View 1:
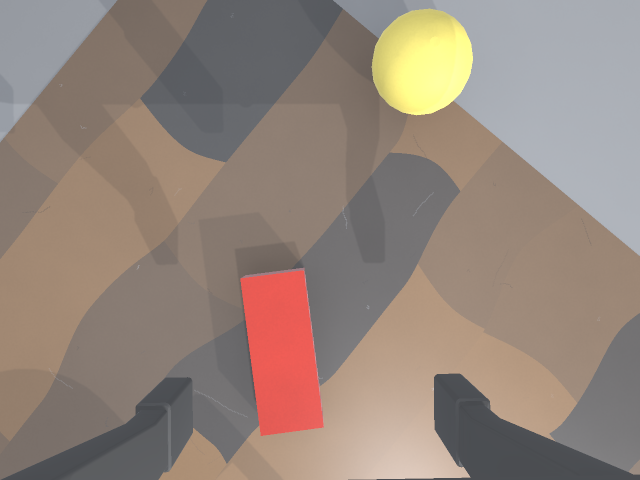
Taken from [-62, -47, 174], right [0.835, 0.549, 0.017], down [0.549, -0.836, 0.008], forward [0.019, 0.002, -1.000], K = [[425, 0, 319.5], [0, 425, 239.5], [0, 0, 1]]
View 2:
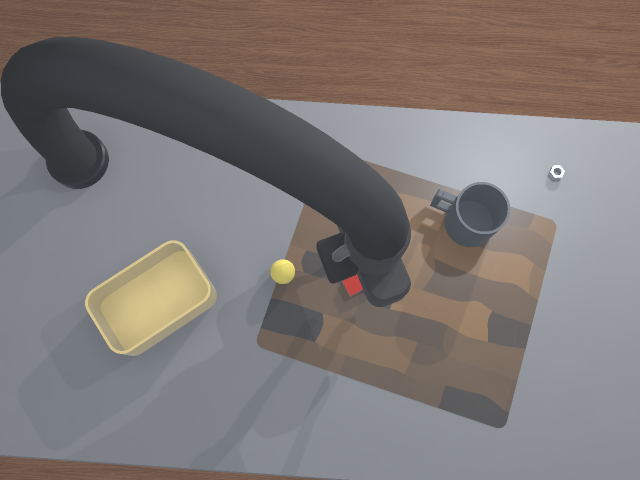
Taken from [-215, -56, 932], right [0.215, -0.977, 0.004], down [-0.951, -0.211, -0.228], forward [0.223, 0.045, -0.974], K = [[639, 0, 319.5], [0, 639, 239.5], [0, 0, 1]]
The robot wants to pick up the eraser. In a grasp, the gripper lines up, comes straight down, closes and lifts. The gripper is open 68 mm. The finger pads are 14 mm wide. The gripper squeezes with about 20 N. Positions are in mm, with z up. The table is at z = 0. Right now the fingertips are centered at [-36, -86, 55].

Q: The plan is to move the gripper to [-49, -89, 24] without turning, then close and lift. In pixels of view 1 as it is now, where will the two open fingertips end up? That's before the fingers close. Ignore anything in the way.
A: [182, 358] and [373, 355]

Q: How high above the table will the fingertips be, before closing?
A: 24 mm

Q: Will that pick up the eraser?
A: No.

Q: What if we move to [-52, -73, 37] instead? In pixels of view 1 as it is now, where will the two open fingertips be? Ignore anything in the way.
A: [188, 321] and [398, 319]

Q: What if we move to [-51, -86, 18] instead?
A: [185, 343] and [370, 340]
